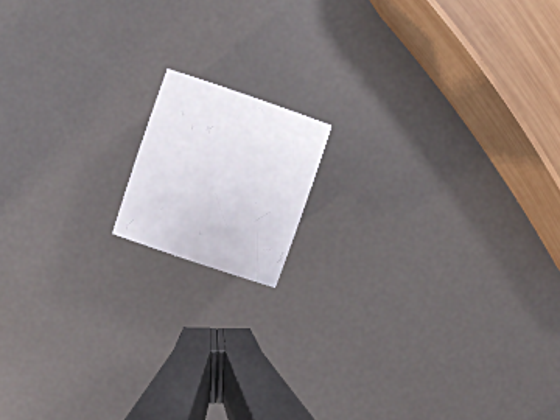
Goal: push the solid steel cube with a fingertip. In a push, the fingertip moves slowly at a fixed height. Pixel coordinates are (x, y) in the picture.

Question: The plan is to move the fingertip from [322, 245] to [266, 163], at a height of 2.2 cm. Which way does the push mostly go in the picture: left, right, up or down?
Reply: up

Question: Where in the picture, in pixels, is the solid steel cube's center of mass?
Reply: [220, 176]

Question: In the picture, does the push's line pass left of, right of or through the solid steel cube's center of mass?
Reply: Right of it

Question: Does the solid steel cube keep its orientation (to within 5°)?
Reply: No.
